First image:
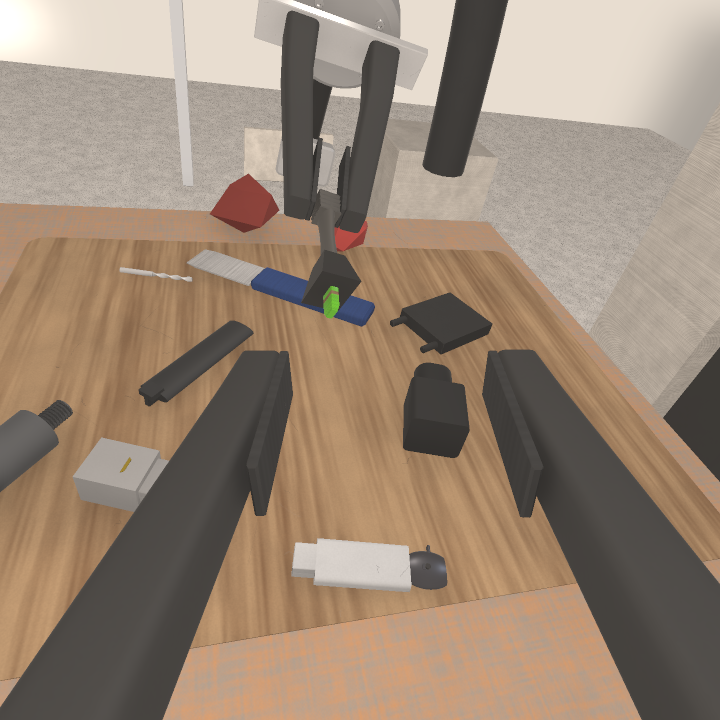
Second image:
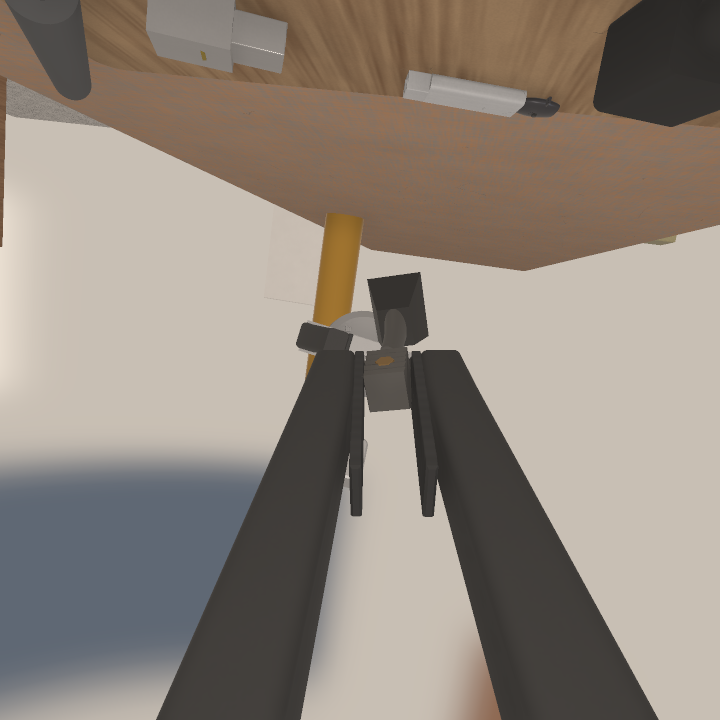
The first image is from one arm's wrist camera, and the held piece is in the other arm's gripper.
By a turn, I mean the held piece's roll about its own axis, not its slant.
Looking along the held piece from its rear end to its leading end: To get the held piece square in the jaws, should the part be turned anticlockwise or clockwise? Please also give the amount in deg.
9.6° clockwise
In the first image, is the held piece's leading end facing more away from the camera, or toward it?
toward
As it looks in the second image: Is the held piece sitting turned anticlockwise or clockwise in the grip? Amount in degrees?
9.6° anticlockwise
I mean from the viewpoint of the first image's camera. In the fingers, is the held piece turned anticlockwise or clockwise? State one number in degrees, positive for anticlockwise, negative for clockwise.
-9.6
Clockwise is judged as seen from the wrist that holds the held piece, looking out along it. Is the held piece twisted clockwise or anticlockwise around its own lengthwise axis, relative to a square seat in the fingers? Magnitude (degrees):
9.6° anticlockwise
